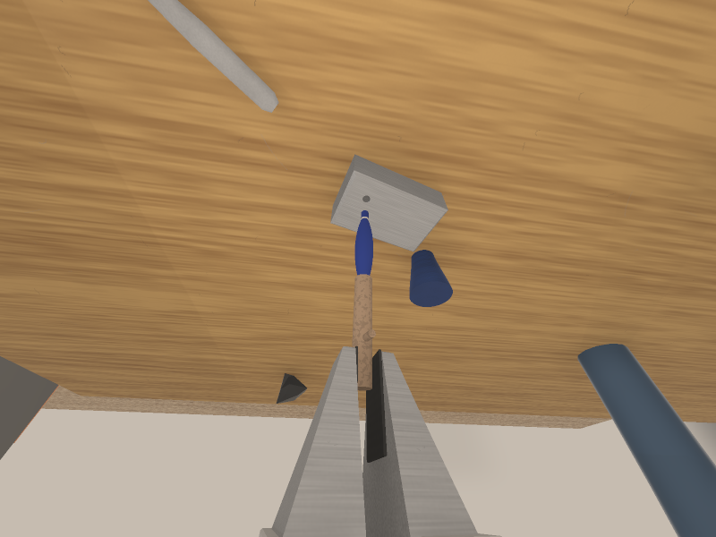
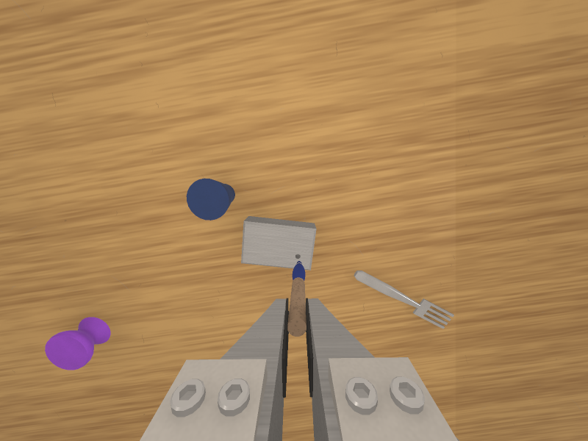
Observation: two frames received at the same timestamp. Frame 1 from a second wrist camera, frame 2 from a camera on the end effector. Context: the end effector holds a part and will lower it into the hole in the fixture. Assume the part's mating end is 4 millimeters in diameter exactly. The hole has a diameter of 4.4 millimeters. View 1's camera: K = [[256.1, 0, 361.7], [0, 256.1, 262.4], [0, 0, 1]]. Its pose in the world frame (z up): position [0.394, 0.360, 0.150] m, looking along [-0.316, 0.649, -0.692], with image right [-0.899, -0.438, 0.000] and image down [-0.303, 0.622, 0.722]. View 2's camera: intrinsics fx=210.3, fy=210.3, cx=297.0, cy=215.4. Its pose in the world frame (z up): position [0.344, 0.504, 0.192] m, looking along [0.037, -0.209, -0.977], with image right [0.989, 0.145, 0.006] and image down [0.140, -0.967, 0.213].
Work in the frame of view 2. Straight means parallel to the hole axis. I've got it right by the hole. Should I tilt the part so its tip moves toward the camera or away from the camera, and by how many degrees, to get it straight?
Tip toward the camera, 8°
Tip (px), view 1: [364, 212]
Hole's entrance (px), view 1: [366, 199]
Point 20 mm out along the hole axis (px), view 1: [366, 220]
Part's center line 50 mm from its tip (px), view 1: [363, 295]
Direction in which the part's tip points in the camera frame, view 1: [0.02, -0.81, 0.58]
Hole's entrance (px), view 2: [297, 256]
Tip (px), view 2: [299, 263]
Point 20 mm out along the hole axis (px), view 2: [298, 267]
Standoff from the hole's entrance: 14 mm
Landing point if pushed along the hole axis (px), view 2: [299, 256]
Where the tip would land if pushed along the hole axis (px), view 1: [364, 198]
